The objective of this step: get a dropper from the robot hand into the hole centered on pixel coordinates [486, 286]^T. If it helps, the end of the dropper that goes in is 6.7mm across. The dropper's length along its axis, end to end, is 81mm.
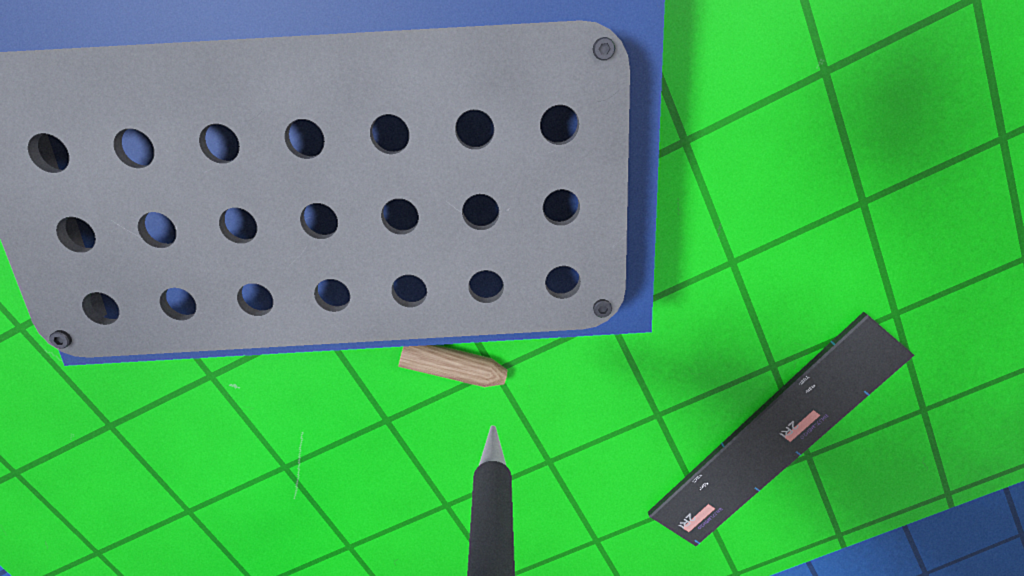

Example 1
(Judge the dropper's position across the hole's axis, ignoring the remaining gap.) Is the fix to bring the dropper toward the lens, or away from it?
Toward the lens, 31.9 mm.

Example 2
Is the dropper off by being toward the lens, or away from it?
Away from the lens, 31.9 mm.

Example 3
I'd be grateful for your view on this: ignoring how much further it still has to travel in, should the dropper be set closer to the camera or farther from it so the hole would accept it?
closer

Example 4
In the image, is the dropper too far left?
No

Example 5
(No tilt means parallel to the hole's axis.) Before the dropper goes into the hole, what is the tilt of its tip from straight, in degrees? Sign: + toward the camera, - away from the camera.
-3°

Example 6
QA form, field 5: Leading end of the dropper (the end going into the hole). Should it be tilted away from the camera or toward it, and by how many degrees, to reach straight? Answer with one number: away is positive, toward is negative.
-3°
